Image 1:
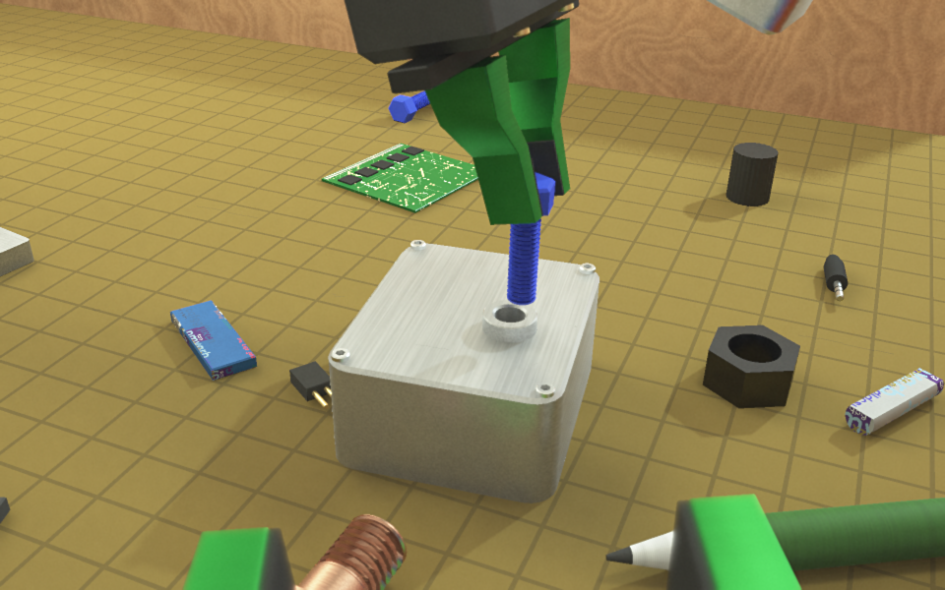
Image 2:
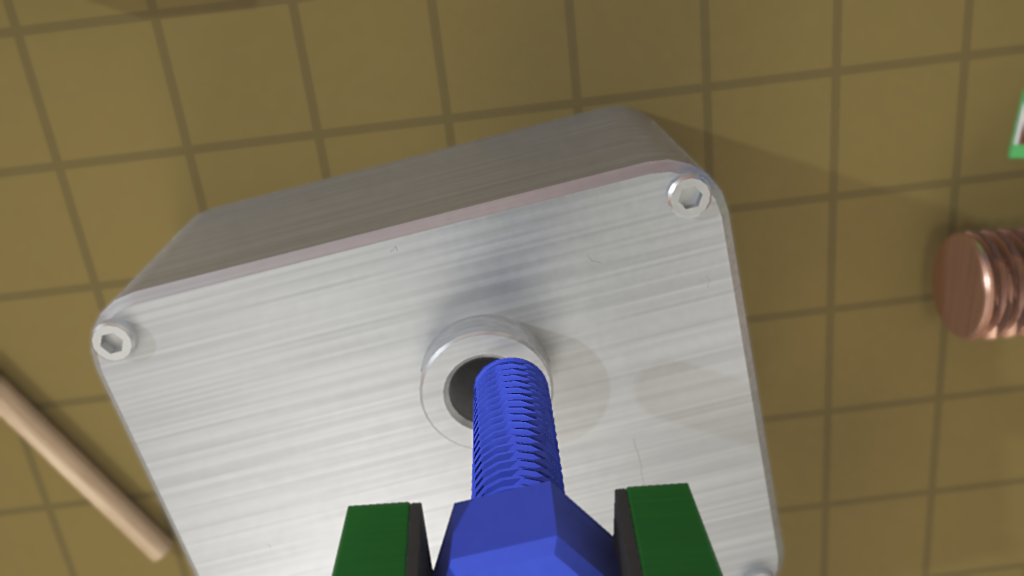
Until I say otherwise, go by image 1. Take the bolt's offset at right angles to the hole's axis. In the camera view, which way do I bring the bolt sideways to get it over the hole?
To the left

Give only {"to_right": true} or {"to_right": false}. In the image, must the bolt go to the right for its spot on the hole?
{"to_right": false}

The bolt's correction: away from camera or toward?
Away from the camera.

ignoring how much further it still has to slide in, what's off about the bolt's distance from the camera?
it's too close

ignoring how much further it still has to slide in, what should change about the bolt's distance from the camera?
make it farther
